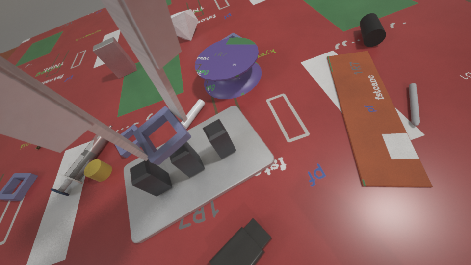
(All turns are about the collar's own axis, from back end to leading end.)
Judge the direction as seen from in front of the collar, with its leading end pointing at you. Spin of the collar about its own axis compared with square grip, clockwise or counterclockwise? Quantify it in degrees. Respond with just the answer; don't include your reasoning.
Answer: 12° counterclockwise
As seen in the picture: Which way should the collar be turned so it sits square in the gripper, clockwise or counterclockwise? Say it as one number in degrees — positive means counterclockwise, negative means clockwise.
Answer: 12
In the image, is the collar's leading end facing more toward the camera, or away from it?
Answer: Away
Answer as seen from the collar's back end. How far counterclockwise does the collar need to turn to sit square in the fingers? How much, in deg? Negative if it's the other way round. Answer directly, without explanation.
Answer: 12
